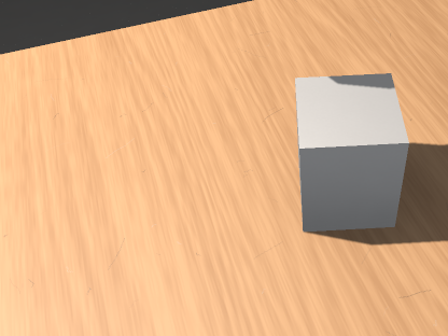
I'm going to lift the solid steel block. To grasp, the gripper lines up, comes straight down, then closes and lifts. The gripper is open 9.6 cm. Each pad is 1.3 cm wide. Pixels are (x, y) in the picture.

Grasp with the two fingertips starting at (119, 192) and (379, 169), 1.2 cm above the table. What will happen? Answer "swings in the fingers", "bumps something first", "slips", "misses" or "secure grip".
bumps something first
